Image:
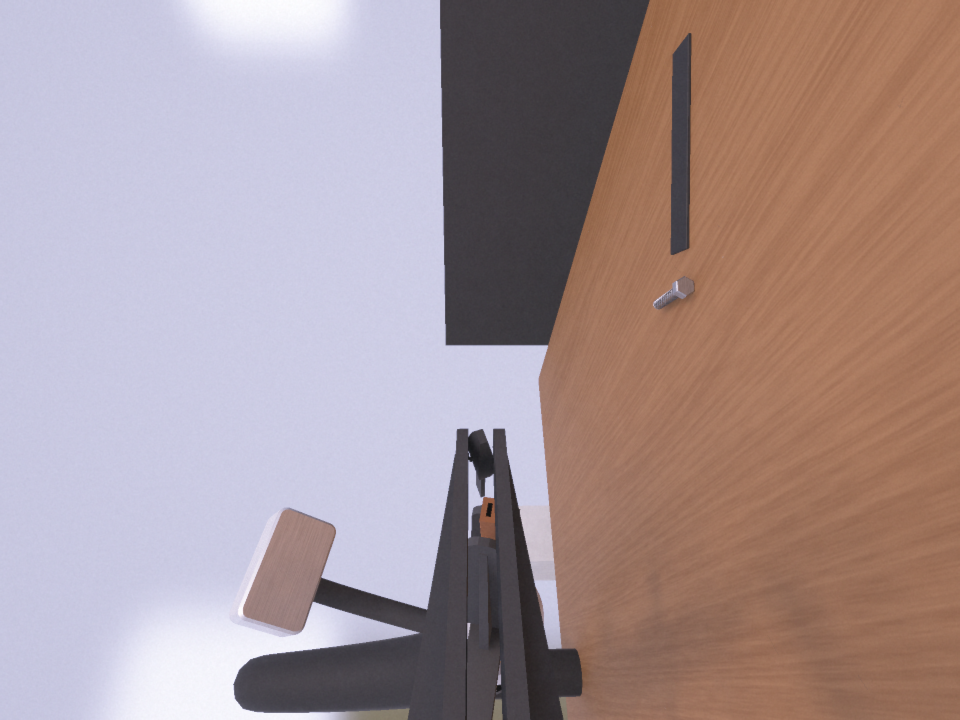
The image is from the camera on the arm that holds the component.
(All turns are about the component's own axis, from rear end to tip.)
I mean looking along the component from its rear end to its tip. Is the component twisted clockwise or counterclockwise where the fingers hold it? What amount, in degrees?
counterclockwise, 18.5°
